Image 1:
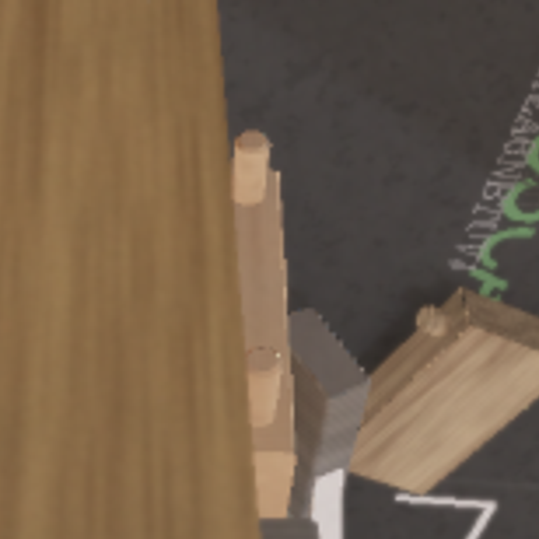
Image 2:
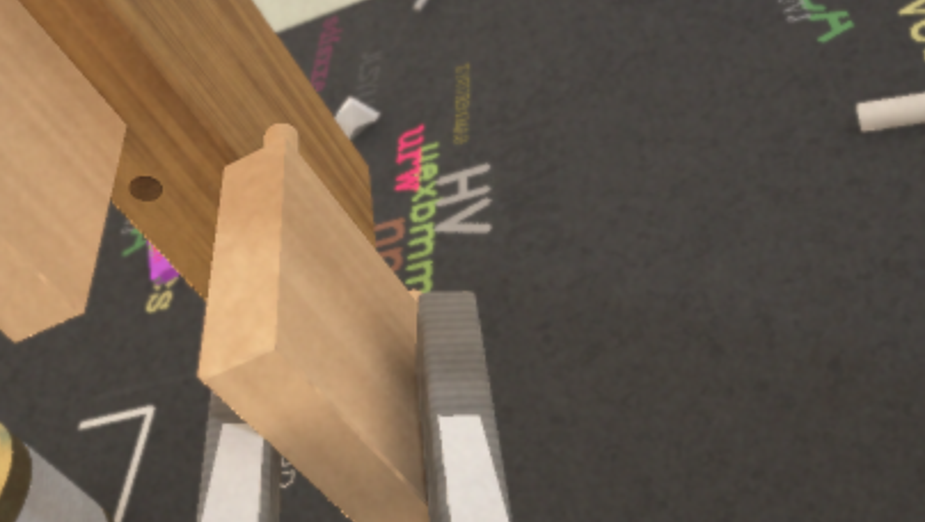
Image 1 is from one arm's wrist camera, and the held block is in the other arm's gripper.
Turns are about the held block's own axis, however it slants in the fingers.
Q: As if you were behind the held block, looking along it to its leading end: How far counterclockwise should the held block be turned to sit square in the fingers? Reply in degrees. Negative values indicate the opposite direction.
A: -29.6
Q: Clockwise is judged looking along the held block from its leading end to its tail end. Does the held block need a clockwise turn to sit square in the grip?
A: no
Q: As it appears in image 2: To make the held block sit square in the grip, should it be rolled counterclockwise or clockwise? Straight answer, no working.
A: clockwise
